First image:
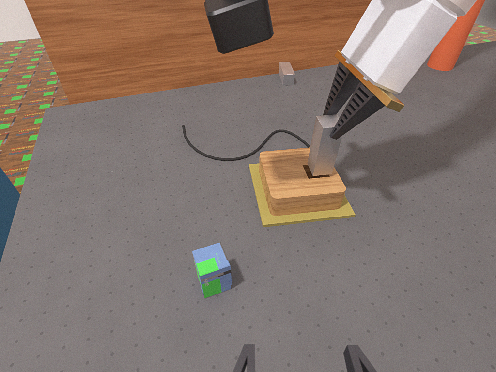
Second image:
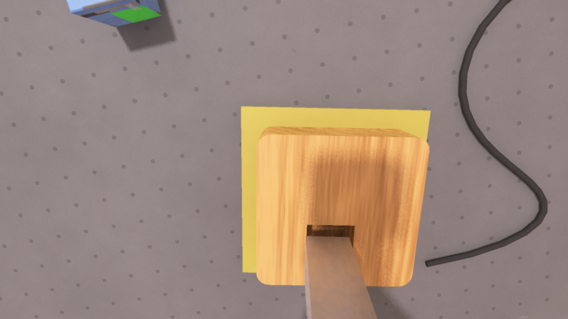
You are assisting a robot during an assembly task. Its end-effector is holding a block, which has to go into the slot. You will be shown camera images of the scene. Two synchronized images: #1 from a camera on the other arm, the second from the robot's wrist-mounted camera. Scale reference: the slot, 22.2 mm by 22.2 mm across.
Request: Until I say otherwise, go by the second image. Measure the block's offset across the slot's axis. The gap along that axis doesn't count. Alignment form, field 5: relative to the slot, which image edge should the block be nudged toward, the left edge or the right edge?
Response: Right edge

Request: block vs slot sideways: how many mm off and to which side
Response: 2.6 mm, left

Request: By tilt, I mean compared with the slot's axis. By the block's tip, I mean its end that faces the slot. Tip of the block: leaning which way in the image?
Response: Right

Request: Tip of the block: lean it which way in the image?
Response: Left

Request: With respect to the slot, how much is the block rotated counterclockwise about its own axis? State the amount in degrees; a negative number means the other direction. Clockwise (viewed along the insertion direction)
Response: 1
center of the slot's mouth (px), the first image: (315, 170)
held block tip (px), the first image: (319, 168)
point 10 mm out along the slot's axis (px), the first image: (317, 163)
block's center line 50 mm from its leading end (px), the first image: (328, 127)
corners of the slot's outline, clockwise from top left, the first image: (302, 165), (322, 163), (329, 176), (308, 178)
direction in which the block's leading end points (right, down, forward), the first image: [0.00, 0.71, 0.71]
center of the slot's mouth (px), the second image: (329, 246)
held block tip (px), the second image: (326, 255)
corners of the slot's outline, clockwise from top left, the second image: (307, 224), (354, 225), (351, 267), (305, 267)
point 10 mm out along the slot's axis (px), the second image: (333, 258)
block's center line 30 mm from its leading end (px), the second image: (334, 299)
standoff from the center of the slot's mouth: 3.9 mm
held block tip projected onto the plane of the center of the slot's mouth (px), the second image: (325, 251)
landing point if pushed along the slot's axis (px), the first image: (318, 171)

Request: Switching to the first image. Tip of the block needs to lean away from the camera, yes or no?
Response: No

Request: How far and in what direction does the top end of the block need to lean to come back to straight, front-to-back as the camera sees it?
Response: 2° away from the camera
